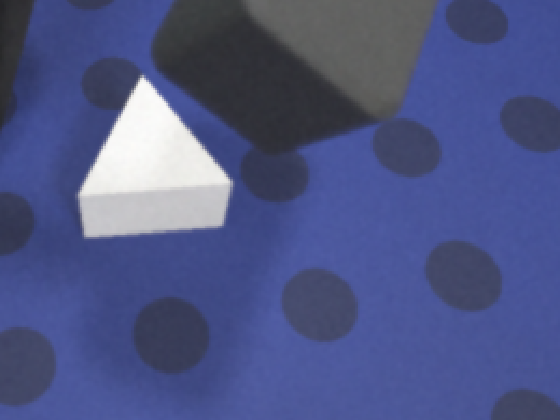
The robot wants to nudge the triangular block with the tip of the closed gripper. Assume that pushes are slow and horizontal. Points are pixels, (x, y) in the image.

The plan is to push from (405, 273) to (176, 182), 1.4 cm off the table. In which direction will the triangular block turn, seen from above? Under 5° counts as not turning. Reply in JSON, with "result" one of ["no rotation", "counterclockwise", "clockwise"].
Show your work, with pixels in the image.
In the image, it goes mostly left.
The center of mass is at (150, 173).
The push's line passes through the center of mass.
Pushing left, through the center of mass, slides it with almost no turn.
Answer: {"result": "no rotation"}
